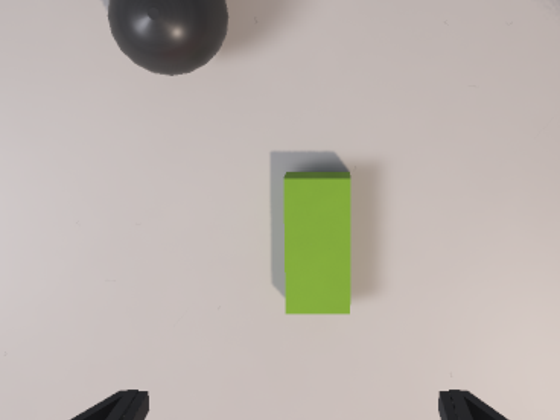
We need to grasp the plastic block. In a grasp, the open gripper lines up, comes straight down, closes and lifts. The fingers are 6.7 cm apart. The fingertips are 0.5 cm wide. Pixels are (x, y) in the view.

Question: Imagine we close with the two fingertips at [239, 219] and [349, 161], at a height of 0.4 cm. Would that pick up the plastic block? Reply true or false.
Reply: false
